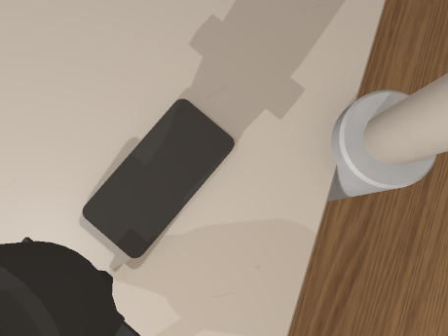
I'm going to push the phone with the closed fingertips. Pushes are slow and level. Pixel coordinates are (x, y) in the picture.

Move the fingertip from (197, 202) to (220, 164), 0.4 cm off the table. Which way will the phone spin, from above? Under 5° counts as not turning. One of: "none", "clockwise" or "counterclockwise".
none
